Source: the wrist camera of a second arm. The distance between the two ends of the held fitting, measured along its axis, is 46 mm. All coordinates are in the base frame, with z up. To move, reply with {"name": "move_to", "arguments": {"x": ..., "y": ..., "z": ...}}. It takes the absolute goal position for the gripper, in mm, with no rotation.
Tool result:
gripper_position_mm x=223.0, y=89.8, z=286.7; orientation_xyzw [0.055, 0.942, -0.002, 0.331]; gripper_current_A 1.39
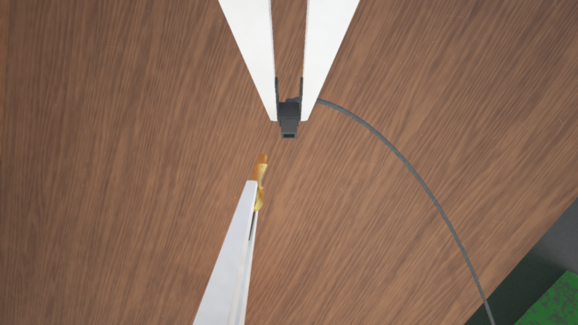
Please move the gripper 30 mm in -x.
{"name": "move_to", "arguments": {"x": 193.0, "y": 89.8, "z": 286.7}}
